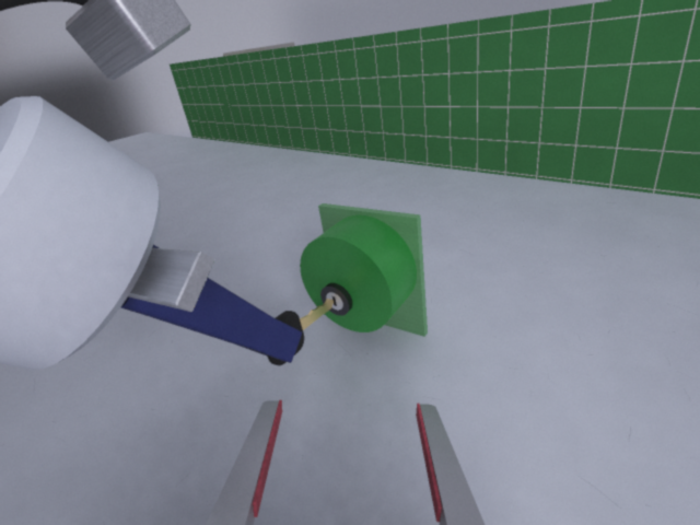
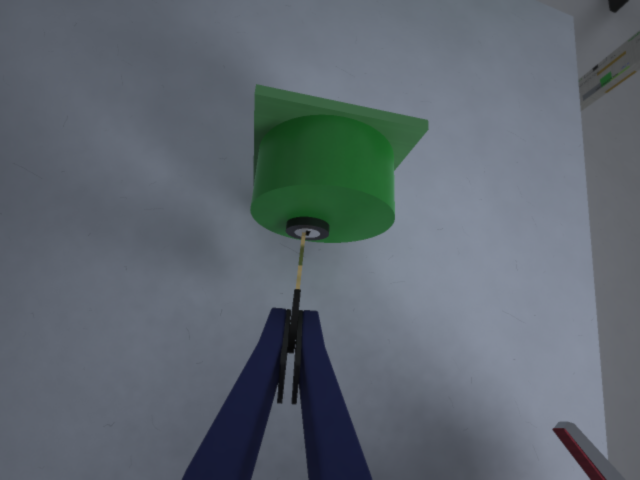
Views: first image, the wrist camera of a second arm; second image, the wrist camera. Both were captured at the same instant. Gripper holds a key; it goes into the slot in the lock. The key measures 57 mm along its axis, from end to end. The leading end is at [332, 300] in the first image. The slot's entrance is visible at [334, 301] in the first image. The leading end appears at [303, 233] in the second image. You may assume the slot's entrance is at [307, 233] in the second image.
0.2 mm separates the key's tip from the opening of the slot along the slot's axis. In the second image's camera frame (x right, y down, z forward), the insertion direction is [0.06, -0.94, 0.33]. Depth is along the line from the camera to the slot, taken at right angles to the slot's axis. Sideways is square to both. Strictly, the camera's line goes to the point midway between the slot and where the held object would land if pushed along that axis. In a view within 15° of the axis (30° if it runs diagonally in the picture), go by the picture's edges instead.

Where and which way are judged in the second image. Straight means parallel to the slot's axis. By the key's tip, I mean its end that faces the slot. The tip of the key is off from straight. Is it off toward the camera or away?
away

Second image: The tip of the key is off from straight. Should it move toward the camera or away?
toward

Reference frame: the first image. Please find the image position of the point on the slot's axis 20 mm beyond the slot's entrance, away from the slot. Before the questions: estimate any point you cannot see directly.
[315, 319]

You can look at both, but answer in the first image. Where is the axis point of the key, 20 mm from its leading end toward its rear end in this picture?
[311, 316]

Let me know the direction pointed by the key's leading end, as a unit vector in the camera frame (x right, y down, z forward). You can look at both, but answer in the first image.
[0.59, -0.41, 0.70]

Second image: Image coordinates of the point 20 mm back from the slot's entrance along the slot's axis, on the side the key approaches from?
[304, 271]

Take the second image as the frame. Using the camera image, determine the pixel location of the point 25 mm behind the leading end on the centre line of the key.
[298, 281]

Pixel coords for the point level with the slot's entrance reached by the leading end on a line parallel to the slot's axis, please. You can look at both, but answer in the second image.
[303, 232]

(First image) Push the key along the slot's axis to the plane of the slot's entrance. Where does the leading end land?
[332, 300]
